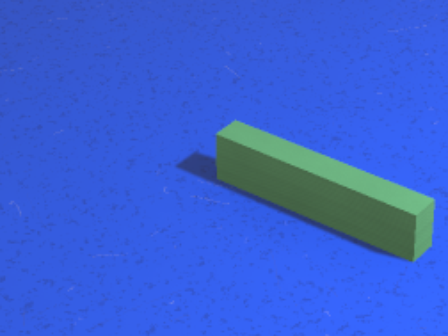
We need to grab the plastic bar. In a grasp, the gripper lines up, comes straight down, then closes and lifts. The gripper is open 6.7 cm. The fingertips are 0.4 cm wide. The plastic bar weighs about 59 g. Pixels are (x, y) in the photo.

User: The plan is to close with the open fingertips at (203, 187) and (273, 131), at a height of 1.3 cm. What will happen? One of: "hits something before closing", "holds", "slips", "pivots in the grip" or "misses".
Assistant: holds
